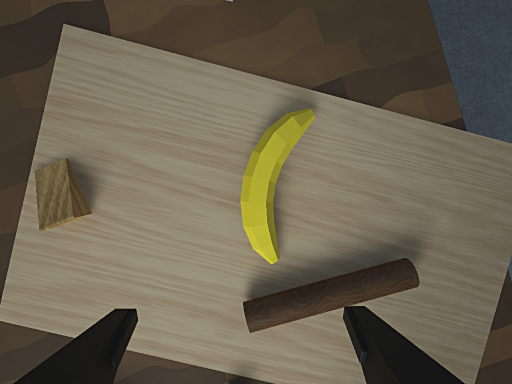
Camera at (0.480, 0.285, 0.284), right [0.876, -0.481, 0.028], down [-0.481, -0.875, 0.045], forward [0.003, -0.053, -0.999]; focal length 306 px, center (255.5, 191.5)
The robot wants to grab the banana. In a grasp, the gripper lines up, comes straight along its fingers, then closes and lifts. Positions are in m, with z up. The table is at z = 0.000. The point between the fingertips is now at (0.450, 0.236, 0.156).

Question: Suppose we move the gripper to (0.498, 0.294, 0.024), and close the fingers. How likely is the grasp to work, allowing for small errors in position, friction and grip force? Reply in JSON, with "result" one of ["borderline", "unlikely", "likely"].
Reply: {"result": "unlikely"}
